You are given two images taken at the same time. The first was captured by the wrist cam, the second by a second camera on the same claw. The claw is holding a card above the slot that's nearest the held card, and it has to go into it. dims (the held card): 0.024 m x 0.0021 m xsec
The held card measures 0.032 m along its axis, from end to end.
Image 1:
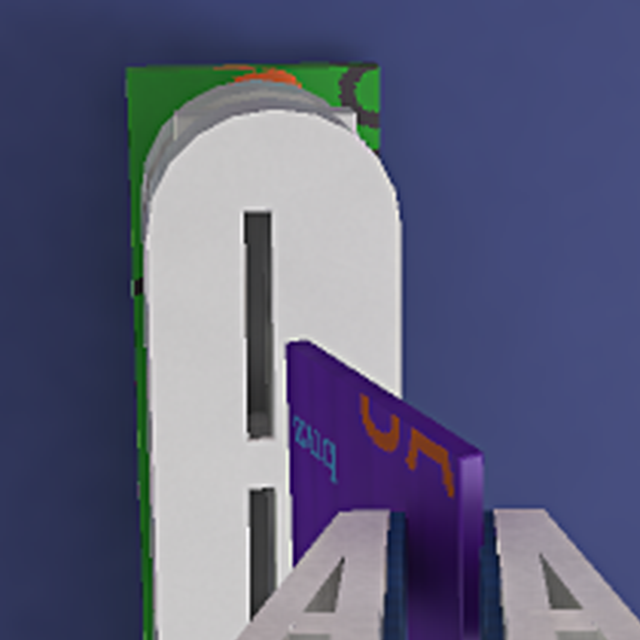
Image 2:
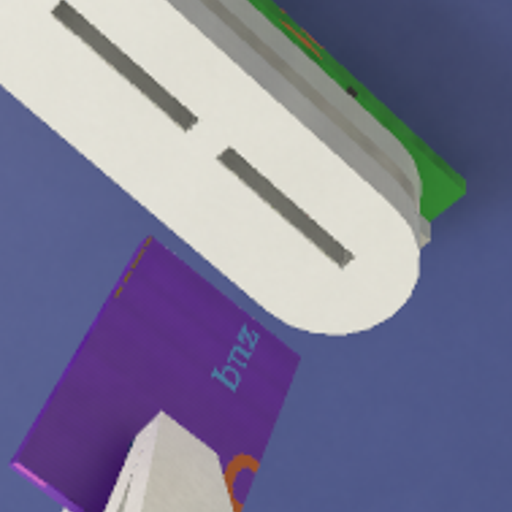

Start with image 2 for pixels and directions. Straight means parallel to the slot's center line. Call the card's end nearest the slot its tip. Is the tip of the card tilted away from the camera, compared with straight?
No

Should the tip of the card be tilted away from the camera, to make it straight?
Yes

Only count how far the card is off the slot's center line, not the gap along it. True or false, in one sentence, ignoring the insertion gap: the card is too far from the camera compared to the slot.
False, it is not too far from the camera.

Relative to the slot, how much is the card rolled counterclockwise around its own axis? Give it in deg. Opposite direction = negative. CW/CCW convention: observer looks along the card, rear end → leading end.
1
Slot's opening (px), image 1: (259, 327)
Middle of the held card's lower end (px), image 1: (299, 468)
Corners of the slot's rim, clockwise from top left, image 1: (244, 212), (270, 211), (273, 438), (247, 439)
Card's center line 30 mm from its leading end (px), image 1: (460, 598)
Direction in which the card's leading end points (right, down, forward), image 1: [-0.47, -0.18, 0.87]
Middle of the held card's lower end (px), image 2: (222, 299)
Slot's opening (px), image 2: (287, 209)
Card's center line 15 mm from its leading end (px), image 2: (174, 397)
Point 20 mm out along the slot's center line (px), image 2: (268, 289)
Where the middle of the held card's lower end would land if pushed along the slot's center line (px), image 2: (255, 189)
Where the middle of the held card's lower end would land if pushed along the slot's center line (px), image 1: (269, 374)

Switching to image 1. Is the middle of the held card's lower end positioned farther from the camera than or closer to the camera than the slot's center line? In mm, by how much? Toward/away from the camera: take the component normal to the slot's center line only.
Farther, 5.4 mm

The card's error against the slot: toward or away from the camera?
Away
